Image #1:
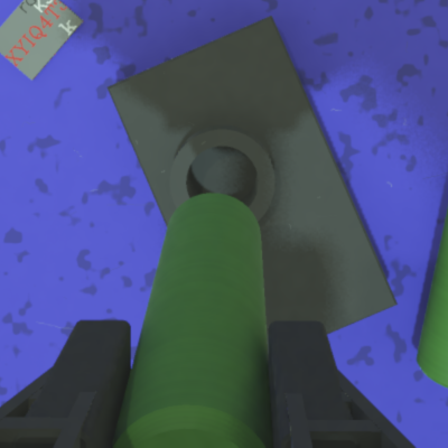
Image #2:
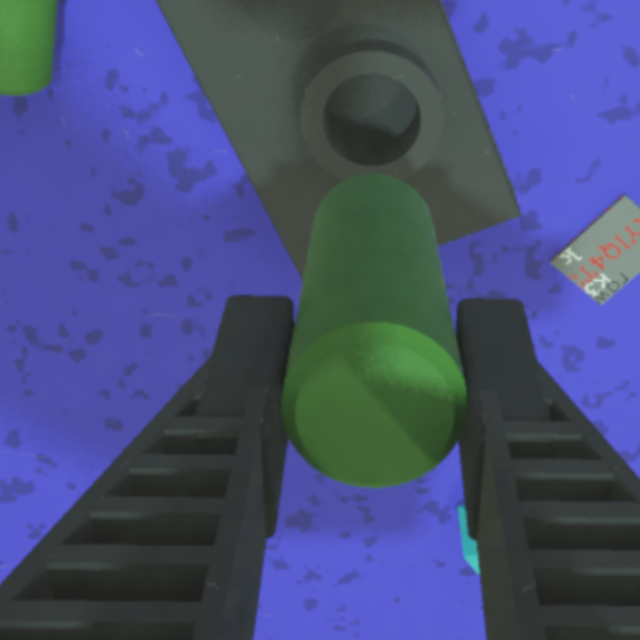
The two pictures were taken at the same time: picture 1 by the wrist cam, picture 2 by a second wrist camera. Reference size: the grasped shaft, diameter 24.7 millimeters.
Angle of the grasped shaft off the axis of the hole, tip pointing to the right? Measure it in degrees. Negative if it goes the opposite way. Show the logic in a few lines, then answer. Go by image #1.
Tip at (213, 234)
50 mm back along its center line: (201, 365)
If it were straight, that would be at (203, 325)
The difference has a component of 1.8 px to the left
At about 5.45 px/mm, that's 1.8 / 5.45 = 0.3 mm
Its tail end leans asin(0.3 / 50) = 0° that way
So: 0

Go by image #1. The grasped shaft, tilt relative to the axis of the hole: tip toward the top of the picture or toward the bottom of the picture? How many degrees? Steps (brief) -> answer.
Tip at (213, 234)
50 mm back along its center line: (201, 365)
If it were straight, that would be at (203, 325)
The difference has a component of 41.6 px toward the bottom of the picture
At about 5.49 px/mm, that's 41.6 / 5.49 = 7.6 mm
Its tail end leans asin(7.6 / 50) = 9° that way, so its tip points toward the top of the picture
So: 9 deg up

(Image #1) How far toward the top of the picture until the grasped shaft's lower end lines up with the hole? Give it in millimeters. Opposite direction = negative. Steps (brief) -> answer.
Tip at (213, 234), hole at (222, 182)
Gap along the axis ≈ 59.7 mm
Pushed straight in, it lands at (220, 178)
Its miss has a component of 3.4 px toward the top of the picture
Scale that way ≈ 2.8 px/mm
Offset = 3.4 / 2.8 = 1.2 mm
So: -1.2
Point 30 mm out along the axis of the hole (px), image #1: (219, 206)
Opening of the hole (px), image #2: (371, 120)
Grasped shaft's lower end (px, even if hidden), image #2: (373, 228)
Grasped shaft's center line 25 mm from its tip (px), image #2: (373, 272)
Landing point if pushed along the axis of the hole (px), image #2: (374, 125)
